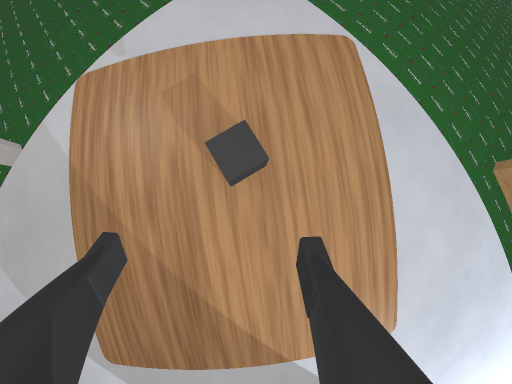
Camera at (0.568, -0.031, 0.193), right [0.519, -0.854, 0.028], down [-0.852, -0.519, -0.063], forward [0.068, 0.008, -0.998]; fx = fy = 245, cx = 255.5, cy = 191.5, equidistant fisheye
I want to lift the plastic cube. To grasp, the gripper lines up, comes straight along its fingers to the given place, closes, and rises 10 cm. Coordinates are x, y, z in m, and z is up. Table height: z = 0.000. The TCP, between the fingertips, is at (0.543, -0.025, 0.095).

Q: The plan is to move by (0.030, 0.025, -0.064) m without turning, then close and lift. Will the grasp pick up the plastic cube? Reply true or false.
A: false
